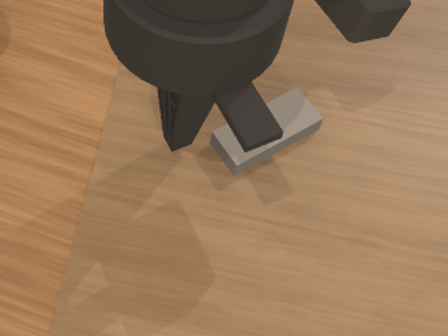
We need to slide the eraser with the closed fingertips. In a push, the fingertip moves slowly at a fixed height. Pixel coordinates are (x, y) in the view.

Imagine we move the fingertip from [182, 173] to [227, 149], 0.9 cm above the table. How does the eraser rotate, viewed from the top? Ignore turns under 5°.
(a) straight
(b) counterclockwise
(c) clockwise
a
